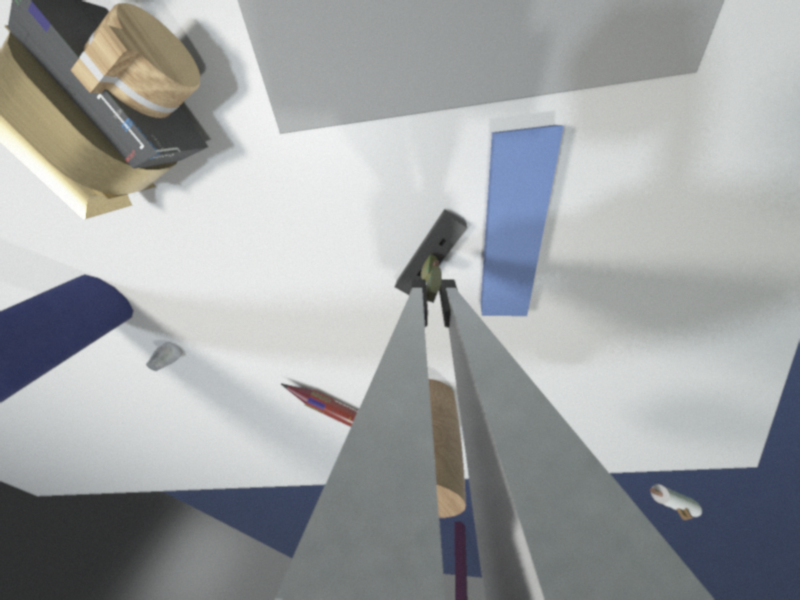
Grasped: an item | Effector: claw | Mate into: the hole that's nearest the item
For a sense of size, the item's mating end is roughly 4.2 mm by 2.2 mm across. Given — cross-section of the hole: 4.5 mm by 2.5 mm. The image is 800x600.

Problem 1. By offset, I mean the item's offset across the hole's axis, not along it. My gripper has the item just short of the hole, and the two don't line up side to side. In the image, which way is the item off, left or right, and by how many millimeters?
Left, 3 mm
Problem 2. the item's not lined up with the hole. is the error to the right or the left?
to the left
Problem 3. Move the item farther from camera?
No
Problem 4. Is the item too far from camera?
Yes
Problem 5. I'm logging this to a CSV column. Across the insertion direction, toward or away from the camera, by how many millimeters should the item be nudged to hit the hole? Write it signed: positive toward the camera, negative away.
2
